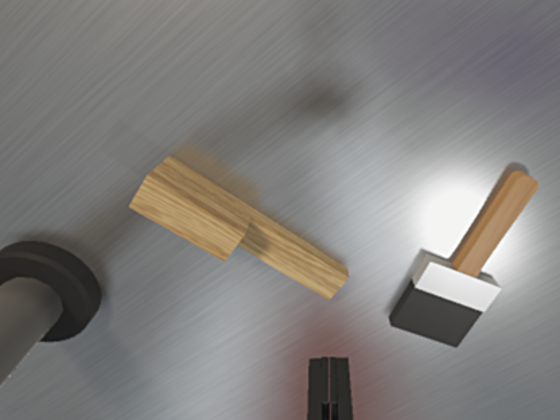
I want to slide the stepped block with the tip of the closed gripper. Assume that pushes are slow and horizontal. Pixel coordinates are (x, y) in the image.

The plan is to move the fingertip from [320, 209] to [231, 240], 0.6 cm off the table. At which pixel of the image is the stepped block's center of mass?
[227, 223]

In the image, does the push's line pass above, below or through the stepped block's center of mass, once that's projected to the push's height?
Below it

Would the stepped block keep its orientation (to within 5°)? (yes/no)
no
